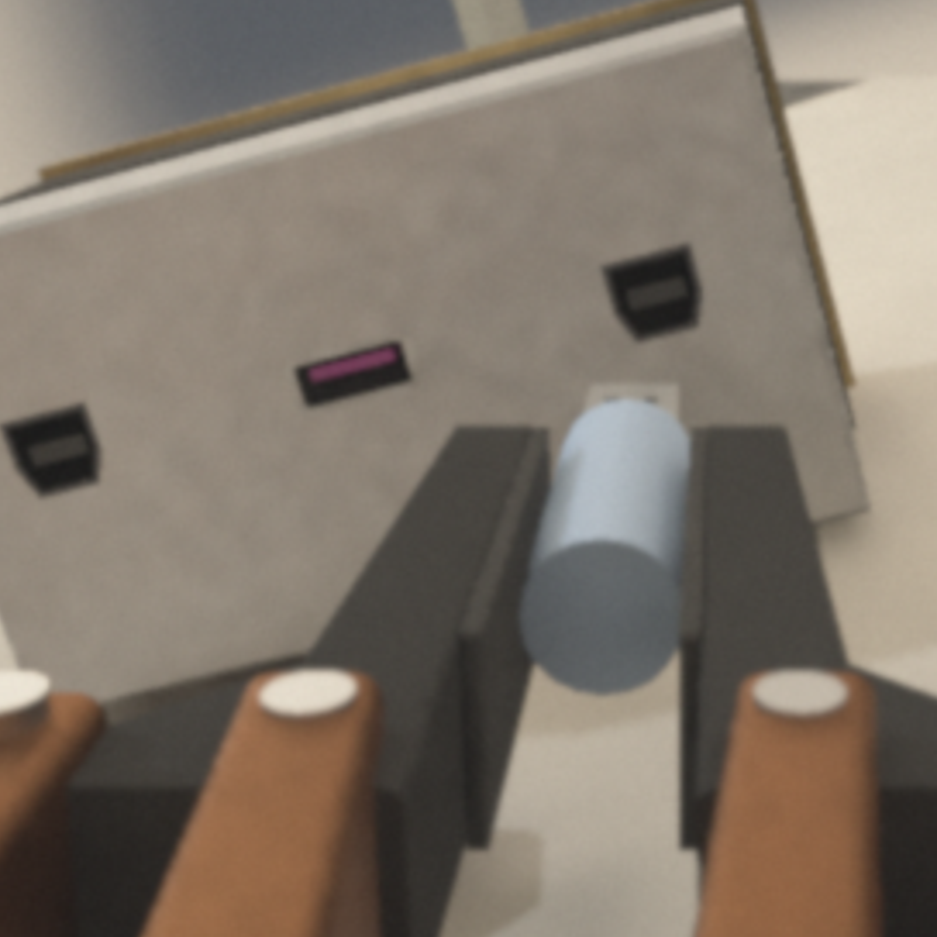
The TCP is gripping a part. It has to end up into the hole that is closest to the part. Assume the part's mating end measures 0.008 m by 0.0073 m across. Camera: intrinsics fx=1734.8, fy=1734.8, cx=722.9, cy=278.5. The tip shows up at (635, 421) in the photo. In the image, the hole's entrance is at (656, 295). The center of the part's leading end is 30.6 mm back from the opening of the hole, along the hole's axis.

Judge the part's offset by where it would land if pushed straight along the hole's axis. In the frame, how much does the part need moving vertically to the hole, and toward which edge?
5 mm, toward the top edge
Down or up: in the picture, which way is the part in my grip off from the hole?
down
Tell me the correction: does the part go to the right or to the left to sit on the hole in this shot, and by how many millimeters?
To the right, 1 millimeter
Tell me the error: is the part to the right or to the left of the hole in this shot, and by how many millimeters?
To the left, 1 millimeter
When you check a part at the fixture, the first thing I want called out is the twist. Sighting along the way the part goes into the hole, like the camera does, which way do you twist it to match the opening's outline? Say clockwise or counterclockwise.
counterclockwise
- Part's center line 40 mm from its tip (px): (606, 588)
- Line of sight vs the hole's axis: 13.2 deg
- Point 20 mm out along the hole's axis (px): (648, 340)
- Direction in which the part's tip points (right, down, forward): [0.00, -0.22, 0.98]
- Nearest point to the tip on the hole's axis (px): (643, 369)
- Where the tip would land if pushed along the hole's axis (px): (648, 339)
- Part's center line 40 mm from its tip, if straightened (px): (606, 588)
